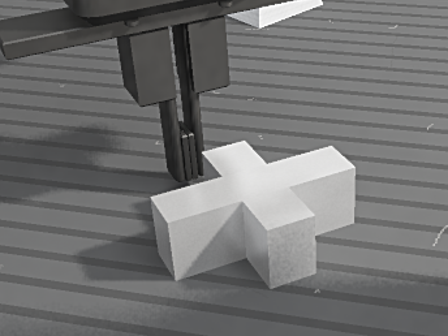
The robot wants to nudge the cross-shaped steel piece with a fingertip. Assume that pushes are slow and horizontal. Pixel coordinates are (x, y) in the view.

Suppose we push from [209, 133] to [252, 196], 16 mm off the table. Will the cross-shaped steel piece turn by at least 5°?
No
